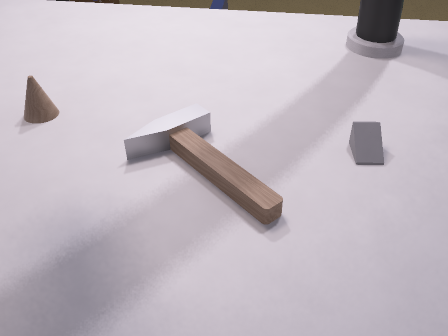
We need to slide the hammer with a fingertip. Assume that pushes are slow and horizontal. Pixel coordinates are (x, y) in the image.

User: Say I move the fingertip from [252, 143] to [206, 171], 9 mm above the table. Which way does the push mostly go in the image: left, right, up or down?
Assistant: left

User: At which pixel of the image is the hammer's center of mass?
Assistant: [178, 133]

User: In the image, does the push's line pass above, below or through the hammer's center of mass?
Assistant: Below it

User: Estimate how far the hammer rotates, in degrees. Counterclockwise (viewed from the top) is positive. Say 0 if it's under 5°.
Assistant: -19
